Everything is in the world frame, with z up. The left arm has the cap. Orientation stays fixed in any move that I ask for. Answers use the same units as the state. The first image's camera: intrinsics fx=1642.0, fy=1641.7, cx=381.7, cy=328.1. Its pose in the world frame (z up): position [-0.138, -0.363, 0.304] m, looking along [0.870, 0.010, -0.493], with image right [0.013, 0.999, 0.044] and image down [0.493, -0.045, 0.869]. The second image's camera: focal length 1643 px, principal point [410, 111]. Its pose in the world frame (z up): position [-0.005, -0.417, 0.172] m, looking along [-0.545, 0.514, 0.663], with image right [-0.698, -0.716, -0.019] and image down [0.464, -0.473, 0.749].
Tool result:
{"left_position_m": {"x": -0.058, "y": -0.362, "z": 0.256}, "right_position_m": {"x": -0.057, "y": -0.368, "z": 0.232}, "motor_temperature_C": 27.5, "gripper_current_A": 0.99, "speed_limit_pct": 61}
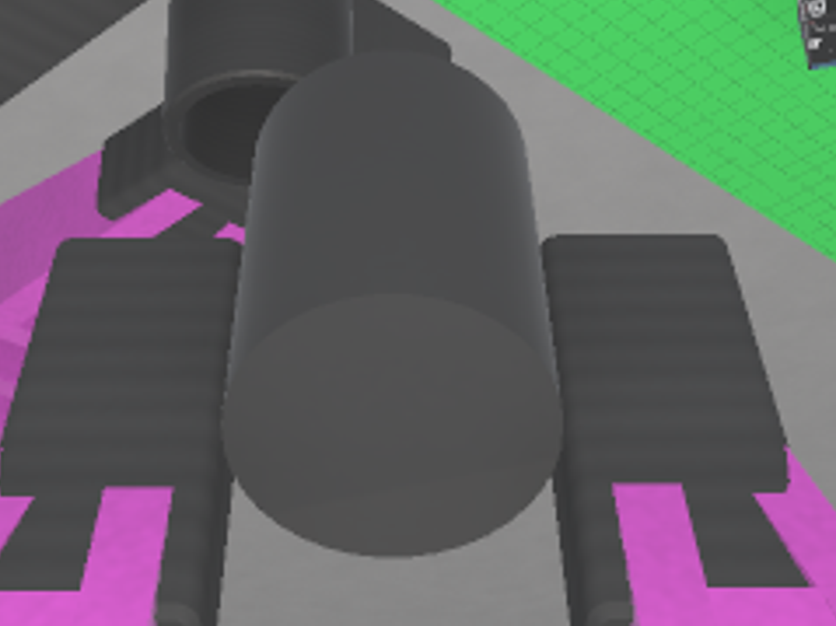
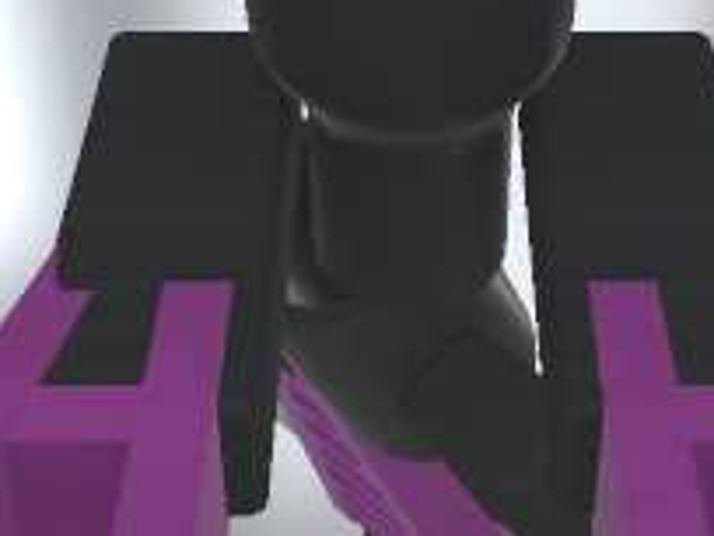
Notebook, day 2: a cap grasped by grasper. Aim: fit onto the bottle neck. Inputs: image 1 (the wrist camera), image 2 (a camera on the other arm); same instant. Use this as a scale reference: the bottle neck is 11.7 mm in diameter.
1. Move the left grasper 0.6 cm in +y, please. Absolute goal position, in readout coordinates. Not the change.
{"x": -0.058, "y": -0.356, "z": 0.256}

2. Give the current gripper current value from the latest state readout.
0.99 A

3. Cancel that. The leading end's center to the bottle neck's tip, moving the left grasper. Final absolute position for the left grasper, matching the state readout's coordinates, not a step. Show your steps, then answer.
Now at {"x": -0.058, "y": -0.362, "z": 0.256}
Move by {"x": 0.000, "y": -0.008, "z": -0.003}
x: -0.058 + 0.000 = -0.058
y: -0.362 - 0.008 = -0.370
z: 0.256 - 0.003 = 0.253
Answer: {"x": -0.058, "y": -0.370, "z": 0.253}
